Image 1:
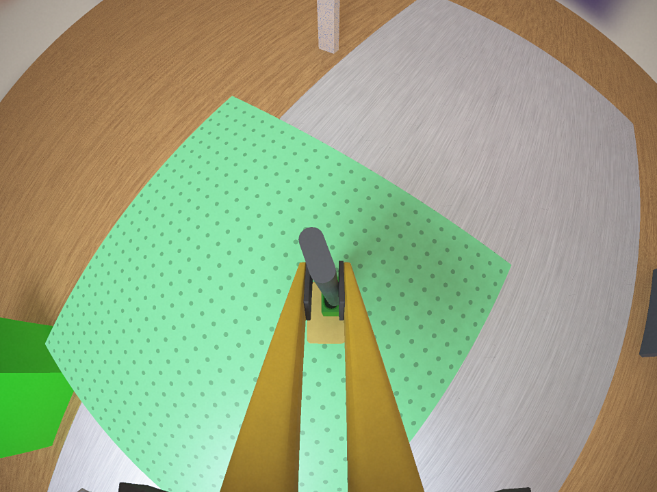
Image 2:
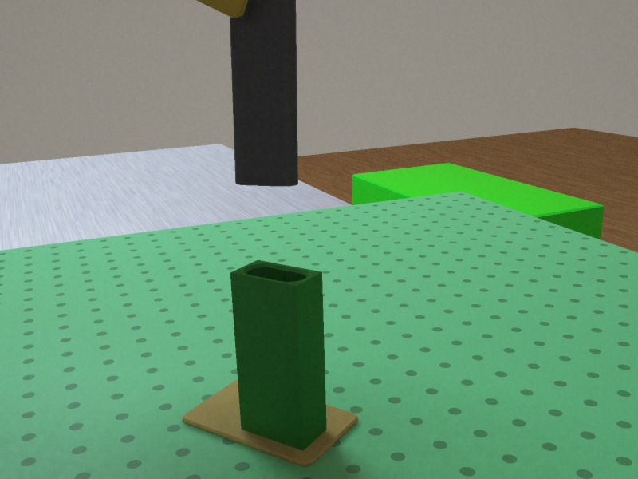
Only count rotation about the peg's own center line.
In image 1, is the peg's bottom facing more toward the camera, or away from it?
away
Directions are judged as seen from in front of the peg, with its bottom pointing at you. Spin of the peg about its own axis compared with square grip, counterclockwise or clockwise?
clockwise
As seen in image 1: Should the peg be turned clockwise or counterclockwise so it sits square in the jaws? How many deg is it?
20.1° clockwise
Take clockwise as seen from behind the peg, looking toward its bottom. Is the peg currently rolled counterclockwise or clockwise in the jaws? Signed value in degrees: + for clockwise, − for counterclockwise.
-20.1
